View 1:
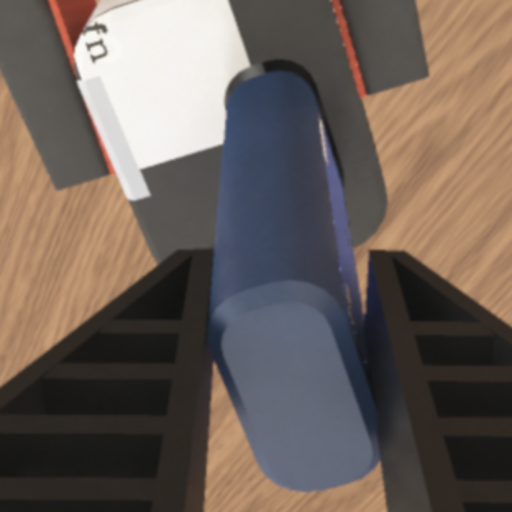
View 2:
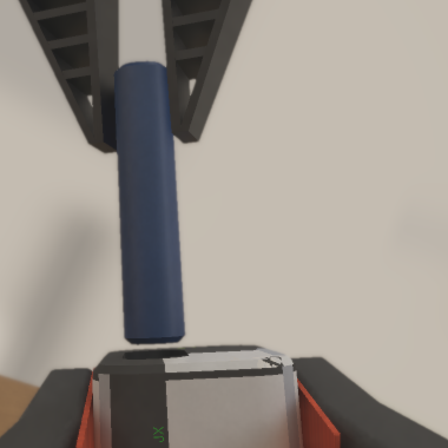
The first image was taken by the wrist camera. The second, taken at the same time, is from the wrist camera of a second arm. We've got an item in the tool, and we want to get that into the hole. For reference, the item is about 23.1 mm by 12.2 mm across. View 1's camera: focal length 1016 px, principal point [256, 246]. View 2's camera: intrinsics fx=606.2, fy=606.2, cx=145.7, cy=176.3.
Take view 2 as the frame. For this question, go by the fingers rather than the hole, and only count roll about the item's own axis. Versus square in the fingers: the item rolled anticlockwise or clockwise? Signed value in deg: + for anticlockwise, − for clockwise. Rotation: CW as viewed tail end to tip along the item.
18

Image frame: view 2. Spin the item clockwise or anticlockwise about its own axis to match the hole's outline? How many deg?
0 degrees

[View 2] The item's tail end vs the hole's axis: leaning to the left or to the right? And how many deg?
0 degrees

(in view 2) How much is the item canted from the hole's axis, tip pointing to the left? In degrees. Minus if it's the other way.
0

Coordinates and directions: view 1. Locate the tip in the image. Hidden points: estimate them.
[285, 148]

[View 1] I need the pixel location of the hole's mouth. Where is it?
[285, 142]

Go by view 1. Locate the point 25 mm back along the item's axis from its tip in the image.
[290, 231]

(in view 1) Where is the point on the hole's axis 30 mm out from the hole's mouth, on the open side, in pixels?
[290, 241]

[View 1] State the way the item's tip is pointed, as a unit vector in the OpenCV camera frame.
[0.00, -0.47, 0.88]

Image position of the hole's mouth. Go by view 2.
[154, 354]

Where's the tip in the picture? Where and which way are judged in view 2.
[154, 341]

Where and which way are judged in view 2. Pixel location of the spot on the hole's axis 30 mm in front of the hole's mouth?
[148, 210]

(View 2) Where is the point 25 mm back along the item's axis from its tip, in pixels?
[148, 222]

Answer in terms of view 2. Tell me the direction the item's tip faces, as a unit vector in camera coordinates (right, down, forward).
[0.05, 0.98, -0.21]

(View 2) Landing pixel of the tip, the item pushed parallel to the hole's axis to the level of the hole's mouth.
[154, 354]

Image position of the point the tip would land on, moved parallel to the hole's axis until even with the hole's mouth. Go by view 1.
[285, 141]
